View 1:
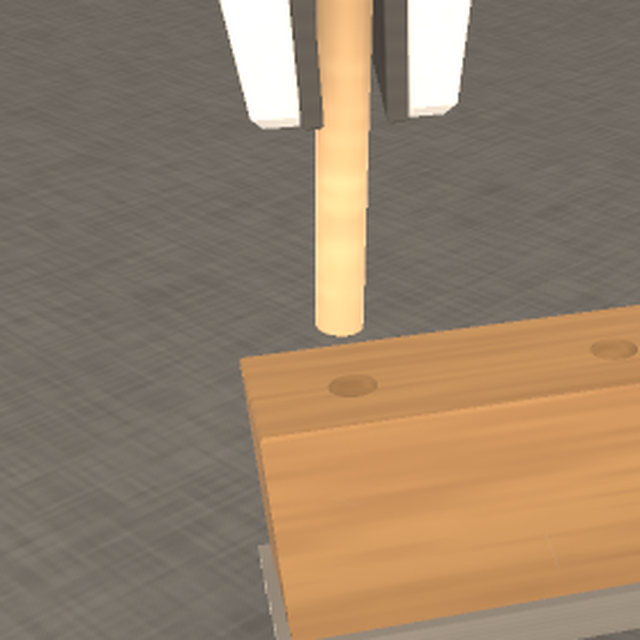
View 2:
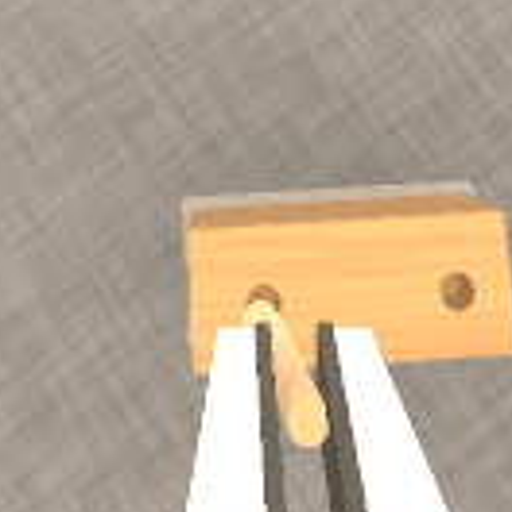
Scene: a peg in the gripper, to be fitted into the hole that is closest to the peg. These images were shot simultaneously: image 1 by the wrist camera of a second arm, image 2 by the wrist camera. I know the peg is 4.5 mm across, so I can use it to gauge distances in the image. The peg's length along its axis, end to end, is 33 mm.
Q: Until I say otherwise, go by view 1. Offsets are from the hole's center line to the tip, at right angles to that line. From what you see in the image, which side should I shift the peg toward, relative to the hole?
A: The right
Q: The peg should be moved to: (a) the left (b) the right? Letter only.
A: b
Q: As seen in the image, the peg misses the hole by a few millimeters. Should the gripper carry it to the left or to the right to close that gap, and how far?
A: To the right, 0.7 mm
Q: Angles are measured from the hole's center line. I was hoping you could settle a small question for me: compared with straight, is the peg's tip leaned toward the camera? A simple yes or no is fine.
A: No
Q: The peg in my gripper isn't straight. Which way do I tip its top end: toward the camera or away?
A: Away from the camera.
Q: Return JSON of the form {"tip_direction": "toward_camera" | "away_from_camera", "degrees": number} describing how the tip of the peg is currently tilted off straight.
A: {"tip_direction": "away_from_camera", "degrees": 4.6}
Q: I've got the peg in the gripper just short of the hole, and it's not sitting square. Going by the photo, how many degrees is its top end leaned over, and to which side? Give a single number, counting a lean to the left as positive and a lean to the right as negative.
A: -6.6°
